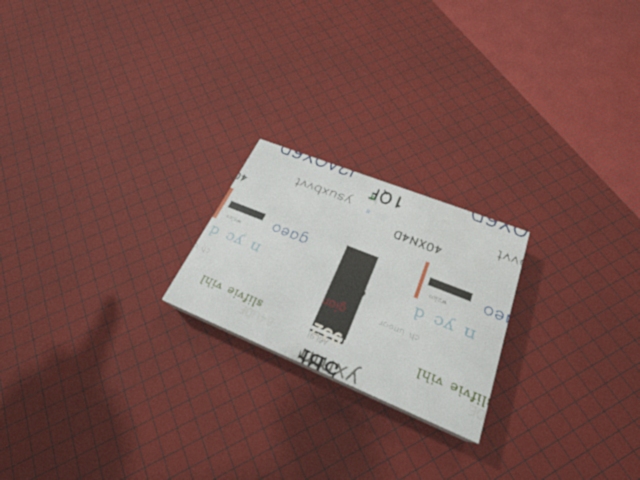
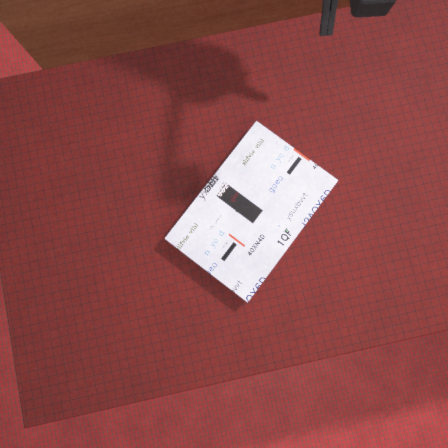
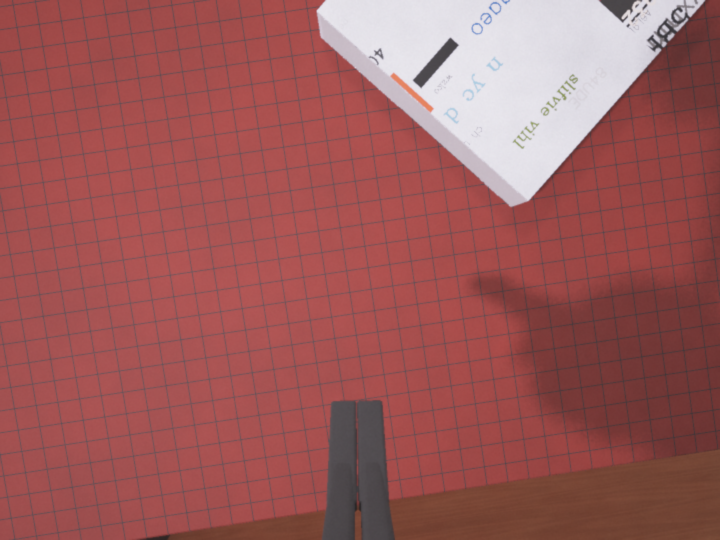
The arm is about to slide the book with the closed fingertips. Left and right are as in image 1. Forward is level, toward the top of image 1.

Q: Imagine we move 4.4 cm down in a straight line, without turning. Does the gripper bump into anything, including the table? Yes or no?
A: No
